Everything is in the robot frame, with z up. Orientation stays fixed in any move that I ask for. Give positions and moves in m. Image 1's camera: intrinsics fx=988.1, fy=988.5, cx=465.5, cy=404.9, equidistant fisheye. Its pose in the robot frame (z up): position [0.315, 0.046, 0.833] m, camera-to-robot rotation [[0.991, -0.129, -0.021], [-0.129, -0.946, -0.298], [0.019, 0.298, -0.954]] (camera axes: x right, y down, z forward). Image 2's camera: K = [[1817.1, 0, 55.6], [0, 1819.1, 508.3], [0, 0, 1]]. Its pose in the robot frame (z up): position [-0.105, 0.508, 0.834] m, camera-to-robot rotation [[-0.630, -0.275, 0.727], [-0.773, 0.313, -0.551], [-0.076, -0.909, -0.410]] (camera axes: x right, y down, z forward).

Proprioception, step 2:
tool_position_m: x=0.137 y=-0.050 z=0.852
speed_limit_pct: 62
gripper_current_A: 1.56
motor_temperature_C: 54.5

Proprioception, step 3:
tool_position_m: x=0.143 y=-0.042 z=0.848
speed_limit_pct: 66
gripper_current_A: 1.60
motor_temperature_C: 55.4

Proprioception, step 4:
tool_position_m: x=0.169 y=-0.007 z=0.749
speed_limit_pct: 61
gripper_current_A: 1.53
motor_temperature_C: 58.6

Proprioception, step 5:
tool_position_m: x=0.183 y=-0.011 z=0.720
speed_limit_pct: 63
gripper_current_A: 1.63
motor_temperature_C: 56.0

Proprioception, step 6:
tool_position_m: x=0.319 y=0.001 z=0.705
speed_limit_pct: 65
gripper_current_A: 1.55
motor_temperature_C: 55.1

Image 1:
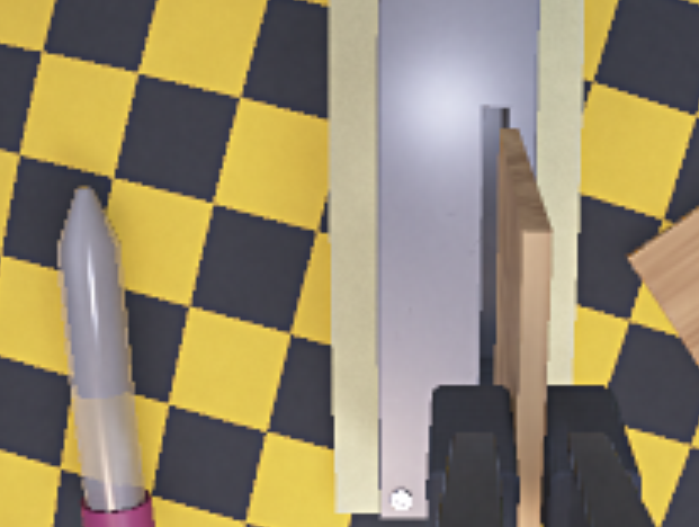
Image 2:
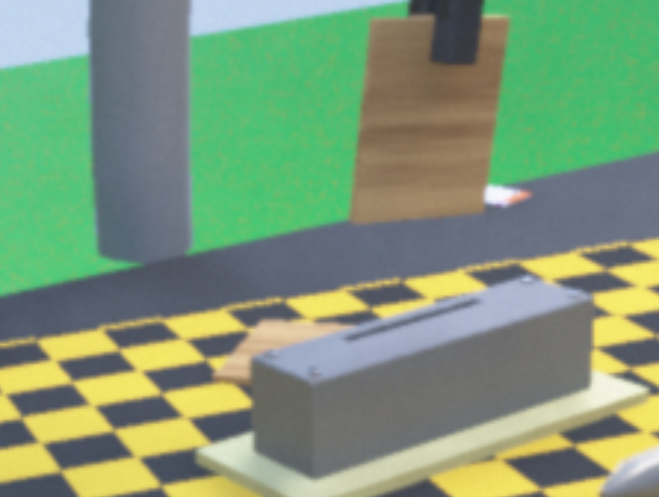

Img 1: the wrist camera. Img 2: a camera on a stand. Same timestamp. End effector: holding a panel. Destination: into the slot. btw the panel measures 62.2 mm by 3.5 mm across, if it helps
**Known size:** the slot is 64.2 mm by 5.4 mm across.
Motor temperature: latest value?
55.1 C
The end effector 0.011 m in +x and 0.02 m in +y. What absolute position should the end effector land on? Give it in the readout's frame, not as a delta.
x=0.330 y=0.021 z=0.705
